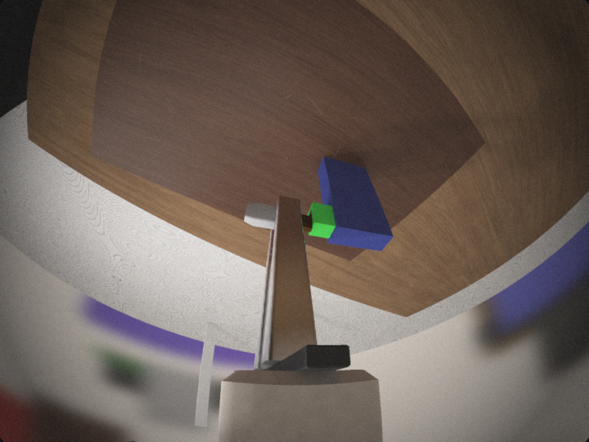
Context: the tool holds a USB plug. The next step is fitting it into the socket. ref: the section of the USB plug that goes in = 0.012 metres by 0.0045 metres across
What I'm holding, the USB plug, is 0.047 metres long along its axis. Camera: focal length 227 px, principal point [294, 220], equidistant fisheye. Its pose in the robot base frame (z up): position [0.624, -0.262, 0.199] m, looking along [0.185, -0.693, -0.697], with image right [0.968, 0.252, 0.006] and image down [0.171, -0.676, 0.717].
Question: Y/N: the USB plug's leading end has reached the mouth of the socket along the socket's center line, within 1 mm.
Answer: Yes
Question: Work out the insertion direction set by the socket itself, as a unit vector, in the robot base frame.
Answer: [1.00, 0.00, 0.00]
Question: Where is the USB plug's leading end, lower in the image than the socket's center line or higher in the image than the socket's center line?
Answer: Lower
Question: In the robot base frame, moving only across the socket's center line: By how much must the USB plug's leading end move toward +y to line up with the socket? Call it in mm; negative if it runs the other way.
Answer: -1
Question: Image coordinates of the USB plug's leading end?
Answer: [311, 224]
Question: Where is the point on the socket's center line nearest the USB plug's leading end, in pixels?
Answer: [310, 218]
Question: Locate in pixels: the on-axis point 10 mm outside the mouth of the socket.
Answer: [297, 215]
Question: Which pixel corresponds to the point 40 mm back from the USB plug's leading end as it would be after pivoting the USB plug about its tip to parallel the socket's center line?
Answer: [255, 214]
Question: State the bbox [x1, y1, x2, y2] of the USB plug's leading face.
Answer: [309, 215, 312, 232]
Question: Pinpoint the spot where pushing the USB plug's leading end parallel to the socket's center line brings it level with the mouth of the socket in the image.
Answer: [311, 224]
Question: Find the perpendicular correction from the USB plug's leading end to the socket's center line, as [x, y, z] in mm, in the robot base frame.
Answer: [0.0, -0.8, -6.6]
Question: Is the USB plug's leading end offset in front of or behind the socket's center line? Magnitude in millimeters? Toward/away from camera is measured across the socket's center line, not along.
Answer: Can't tell exactly from this view: somewhere between 12 mm in front and 1 mm behind. I'd look again from closer, or from another side.
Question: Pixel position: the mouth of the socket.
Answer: [310, 218]
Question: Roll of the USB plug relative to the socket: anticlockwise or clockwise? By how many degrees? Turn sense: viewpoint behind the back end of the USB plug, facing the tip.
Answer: Unclear from this view: probably between 25° clockwise and 4° anticlockwise. I'd look again from closer, or from another side.
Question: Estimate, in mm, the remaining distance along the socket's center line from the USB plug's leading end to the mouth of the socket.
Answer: 0 mm
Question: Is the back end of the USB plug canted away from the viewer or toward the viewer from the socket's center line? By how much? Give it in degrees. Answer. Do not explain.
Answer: 0°
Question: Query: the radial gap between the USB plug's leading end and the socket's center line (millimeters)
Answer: 7 mm
